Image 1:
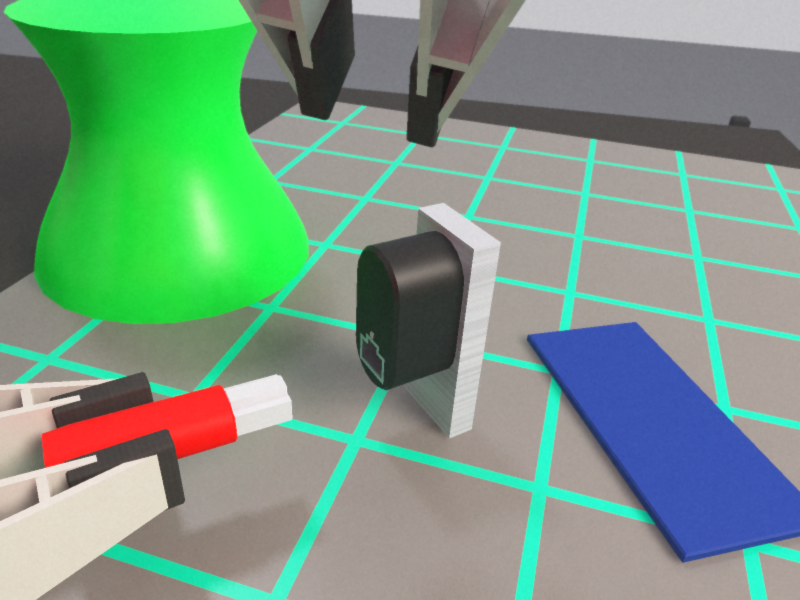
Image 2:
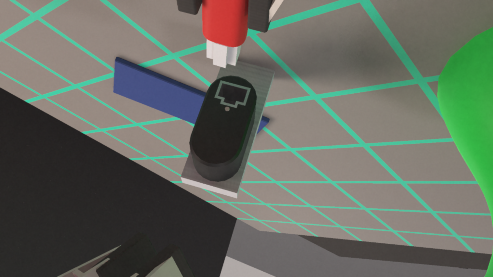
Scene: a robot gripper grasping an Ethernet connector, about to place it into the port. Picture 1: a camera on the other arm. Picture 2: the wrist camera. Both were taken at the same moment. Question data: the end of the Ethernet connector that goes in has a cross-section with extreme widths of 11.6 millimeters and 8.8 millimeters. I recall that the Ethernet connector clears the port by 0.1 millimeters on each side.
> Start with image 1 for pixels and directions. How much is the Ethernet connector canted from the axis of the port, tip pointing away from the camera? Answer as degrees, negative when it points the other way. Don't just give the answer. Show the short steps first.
If it were straight, the Ethernet connector would be seen about 75° from end-on
It's seen about 78° from end-on
Its back end leans 78 - 75 = 3° farther from the camera, so its tip points closer to the camera
=> -3
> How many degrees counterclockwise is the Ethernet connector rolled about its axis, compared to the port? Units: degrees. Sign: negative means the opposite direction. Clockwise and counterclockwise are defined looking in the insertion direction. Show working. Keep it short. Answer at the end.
Across its tip, its midline runs from [284, 383] to [285, 408]
Matched to the port, that would run from [284, 383] to [285, 408]
So it's rolled about 0°
=> 0
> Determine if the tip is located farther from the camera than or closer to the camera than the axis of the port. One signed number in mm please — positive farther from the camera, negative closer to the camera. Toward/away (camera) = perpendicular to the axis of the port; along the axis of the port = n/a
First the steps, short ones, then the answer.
Image 1: tip at [284, 396], port at [371, 358]
Image 2: tip at [223, 55], port at [232, 92]
Let g be the gap along the axis, d the offset away from image 1's camera, and s the offset downward in image 1
s ≈ 2.6 mm
In image 1 it looks 25.1 mm out along the axis: 0.92 g + 0.39 d = 25.1
In image 2 it looks -3.6 mm across the axis (right is positive): 0.9 d - 0.44 s = -3.6
Solving: g = 28.4 mm, d = -2.7 mm
=> -2.7
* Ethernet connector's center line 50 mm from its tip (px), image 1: [81, 454]
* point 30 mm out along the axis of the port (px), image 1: [274, 389]
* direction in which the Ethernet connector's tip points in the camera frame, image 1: [0.89, -0.21, 0.41]
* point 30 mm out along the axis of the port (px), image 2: [232, 55]
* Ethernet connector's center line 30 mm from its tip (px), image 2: [226, 5]
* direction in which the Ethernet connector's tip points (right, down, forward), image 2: [-0.08, 0.37, 0.92]
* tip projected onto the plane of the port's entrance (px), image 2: [224, 90]
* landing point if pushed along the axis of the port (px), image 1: [378, 365]
